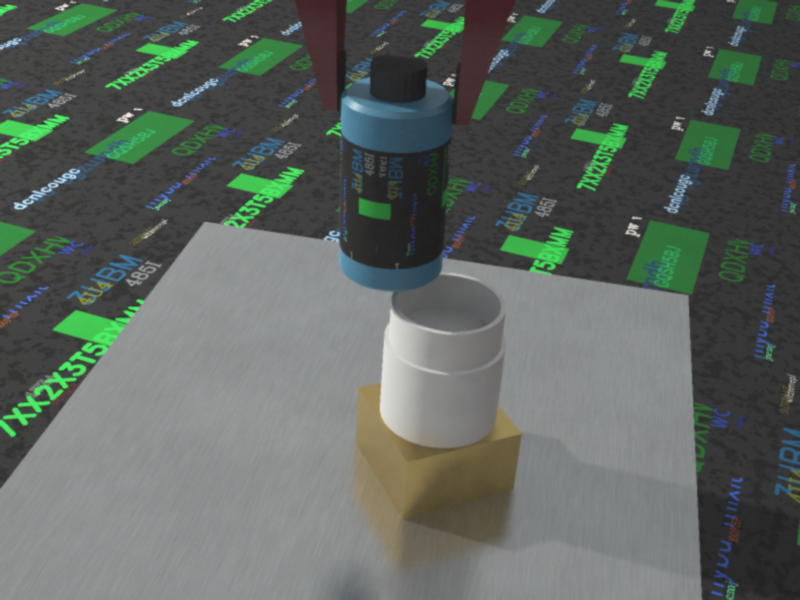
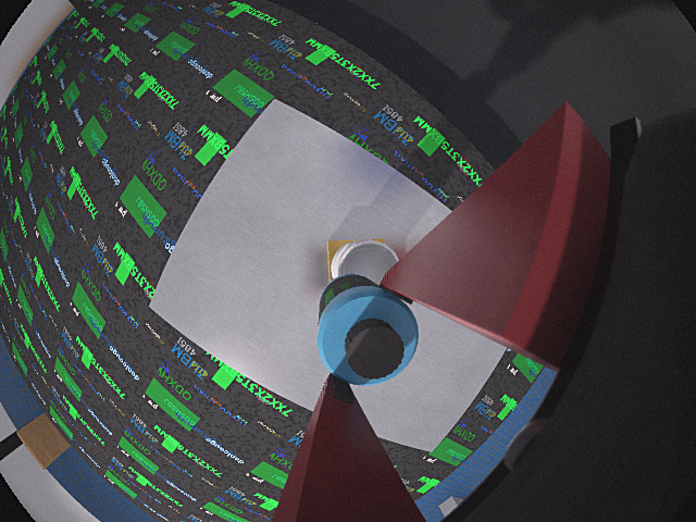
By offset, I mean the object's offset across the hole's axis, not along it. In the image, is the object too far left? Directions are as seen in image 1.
Yes
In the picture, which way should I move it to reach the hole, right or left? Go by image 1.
right
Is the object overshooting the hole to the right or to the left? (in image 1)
left
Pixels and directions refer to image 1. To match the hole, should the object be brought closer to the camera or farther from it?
Closer
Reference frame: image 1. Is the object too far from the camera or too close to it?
Too far from the camera, by 6.6 mm.
